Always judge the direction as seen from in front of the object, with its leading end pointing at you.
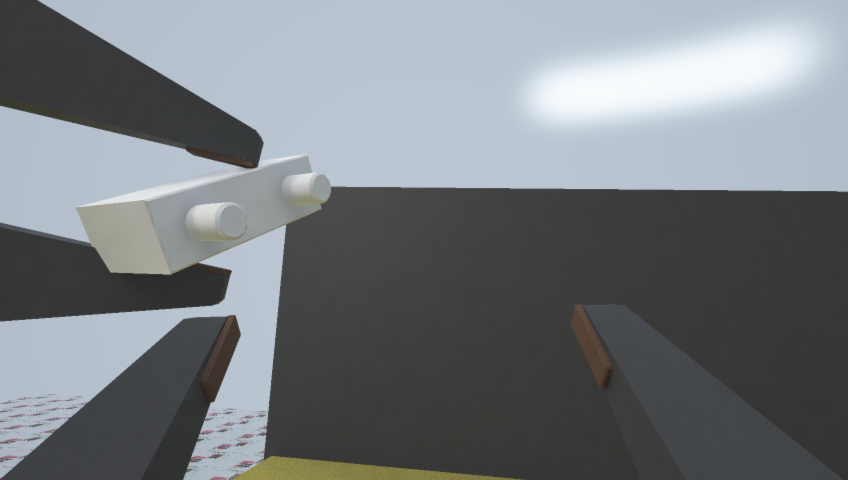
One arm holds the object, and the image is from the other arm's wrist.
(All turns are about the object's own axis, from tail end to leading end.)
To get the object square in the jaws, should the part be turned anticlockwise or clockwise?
Clockwise
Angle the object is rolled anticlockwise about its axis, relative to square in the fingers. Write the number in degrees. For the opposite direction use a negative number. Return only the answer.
30
